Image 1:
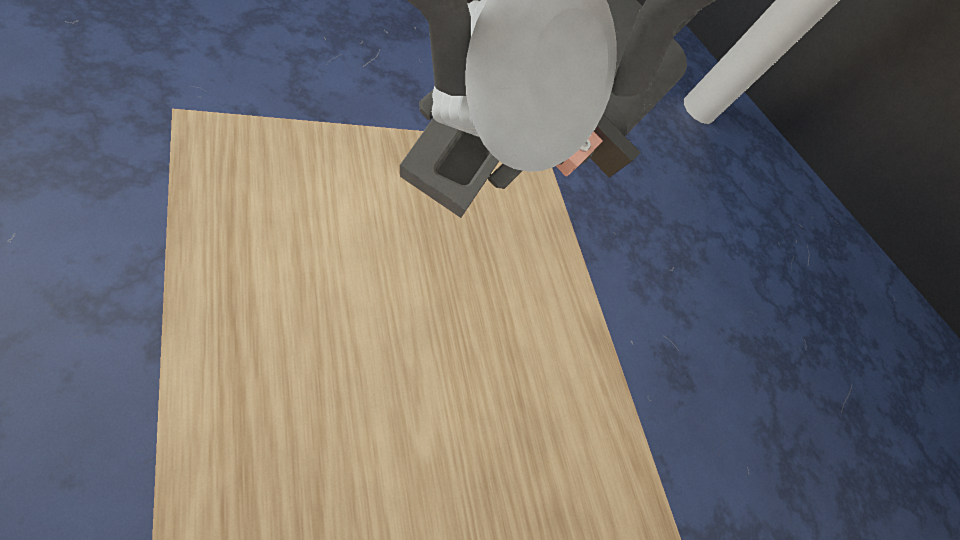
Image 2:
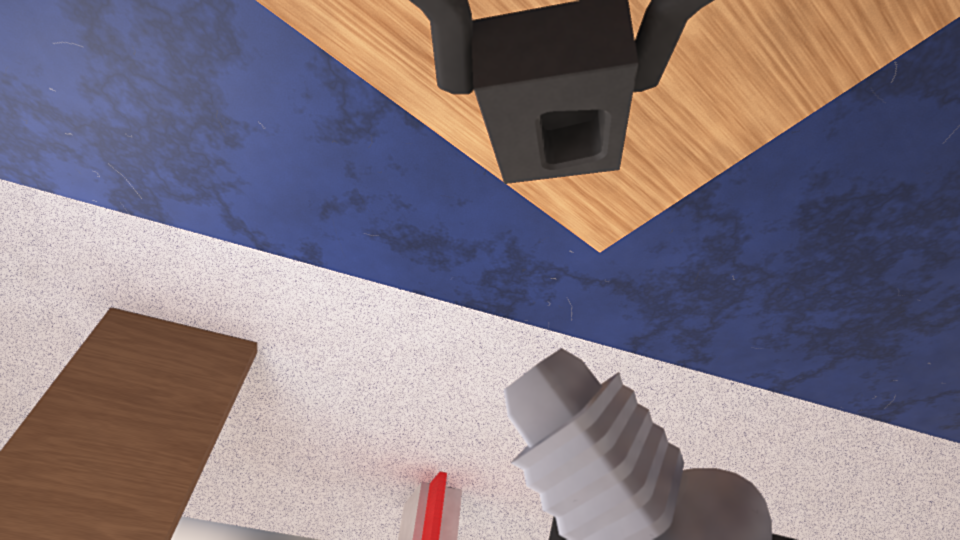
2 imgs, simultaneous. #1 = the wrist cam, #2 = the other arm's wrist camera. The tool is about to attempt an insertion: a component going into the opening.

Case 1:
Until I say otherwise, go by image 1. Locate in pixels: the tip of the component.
(453, 73)
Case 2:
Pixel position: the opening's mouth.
(465, 156)
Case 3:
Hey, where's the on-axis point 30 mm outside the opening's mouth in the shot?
(477, 126)
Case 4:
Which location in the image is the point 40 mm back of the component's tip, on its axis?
(549, 72)
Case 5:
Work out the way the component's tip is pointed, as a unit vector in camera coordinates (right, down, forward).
[-0.53, -0.31, 0.79]
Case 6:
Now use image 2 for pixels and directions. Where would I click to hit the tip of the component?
(535, 366)
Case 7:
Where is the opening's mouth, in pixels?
(573, 141)
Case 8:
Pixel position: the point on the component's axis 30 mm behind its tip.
(637, 505)
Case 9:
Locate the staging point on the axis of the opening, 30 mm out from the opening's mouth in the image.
(586, 271)
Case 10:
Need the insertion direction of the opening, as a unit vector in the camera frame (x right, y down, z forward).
[-0.04, -0.96, 0.29]
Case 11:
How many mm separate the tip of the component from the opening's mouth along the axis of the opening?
48.5 mm
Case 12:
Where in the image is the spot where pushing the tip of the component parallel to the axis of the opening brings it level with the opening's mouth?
(520, 146)
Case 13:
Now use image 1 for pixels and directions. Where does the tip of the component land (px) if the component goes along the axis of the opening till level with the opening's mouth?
(440, 136)
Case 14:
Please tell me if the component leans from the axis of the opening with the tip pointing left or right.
Left
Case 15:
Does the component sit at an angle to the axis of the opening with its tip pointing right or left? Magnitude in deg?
Left, 30 degrees
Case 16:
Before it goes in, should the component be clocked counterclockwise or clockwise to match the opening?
clockwise
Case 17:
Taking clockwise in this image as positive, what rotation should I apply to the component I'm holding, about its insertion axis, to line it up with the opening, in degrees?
+23°
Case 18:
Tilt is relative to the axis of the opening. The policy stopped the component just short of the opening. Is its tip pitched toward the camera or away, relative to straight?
Its tip is pitched away from the camera.
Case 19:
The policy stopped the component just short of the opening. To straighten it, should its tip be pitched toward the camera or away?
Its tip should be pitched toward the camera.
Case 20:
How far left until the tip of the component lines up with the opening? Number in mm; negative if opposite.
-10.9
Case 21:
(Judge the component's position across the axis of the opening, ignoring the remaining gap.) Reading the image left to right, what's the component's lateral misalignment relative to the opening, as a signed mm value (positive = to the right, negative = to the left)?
-10.9 mm
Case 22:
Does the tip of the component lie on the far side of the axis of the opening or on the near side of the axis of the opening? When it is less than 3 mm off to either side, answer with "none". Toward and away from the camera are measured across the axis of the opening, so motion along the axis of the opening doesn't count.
Far side
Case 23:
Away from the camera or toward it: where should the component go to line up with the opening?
Toward it
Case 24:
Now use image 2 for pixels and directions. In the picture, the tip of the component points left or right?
left
